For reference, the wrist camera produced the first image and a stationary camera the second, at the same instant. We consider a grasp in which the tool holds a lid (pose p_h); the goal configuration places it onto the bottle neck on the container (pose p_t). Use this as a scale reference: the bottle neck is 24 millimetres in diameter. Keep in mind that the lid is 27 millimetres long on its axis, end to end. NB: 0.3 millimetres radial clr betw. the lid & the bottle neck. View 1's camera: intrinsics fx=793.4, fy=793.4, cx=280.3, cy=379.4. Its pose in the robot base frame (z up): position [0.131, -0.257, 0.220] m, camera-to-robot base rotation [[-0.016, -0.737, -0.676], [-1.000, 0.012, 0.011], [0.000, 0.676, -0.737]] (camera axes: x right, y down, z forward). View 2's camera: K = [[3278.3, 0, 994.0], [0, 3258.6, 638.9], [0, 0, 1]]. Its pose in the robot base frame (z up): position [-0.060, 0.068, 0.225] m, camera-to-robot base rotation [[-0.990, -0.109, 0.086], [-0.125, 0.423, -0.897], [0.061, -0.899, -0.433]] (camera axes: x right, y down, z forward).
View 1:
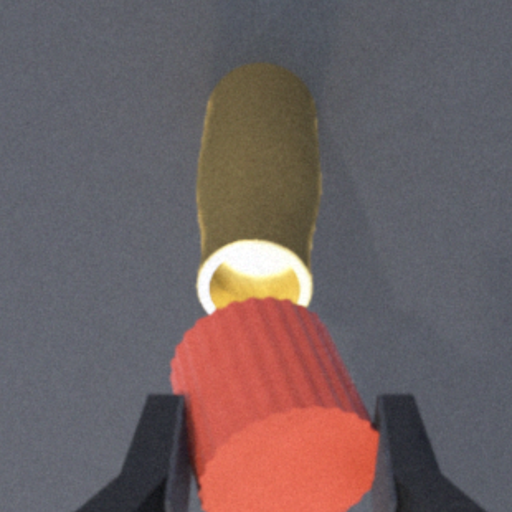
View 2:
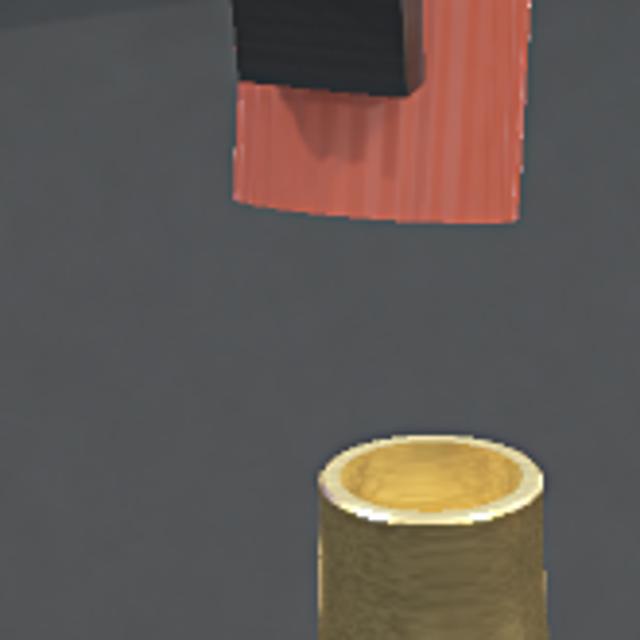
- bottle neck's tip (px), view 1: (254, 290)
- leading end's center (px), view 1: (252, 363)
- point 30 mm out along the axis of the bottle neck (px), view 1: (250, 388)
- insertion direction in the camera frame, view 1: [0.00, -0.68, 0.74]
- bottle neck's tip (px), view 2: (431, 475)
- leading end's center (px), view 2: (376, 208)
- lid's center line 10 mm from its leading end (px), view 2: (381, 112)
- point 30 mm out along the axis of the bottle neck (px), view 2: (427, 211)
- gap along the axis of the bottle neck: 29.7 mm
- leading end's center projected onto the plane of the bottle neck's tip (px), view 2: (382, 468)
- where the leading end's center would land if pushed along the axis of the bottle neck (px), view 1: (256, 268)

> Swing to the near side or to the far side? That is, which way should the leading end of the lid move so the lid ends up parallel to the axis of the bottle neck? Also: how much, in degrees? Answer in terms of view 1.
near side, 1°

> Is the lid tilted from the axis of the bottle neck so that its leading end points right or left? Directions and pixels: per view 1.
left

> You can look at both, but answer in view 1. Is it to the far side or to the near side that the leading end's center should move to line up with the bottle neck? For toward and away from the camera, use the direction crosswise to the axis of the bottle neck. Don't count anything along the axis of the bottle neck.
far side

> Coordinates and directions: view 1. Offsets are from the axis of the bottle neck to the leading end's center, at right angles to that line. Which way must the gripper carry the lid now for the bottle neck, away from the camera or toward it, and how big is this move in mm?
Away from the camera, 5.6 mm.

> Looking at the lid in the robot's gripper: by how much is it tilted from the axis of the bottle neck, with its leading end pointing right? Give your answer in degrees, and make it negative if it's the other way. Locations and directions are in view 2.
-4

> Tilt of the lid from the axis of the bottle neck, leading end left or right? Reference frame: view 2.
left
